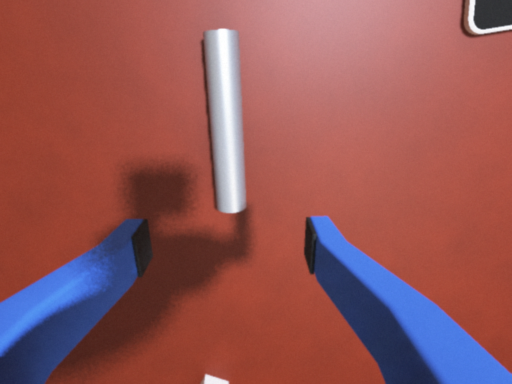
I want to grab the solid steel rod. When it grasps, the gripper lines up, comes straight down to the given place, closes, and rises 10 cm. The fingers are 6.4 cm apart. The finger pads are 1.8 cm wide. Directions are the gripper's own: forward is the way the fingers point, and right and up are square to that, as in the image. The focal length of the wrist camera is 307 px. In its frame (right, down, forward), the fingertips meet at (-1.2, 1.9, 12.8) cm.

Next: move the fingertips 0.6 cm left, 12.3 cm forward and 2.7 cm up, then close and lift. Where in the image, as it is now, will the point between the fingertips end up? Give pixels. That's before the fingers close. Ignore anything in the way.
(229, 125)

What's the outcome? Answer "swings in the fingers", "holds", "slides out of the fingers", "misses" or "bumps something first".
holds

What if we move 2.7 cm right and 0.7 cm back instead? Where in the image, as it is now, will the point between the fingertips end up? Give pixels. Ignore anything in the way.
(294, 244)

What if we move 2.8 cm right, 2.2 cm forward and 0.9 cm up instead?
(289, 196)
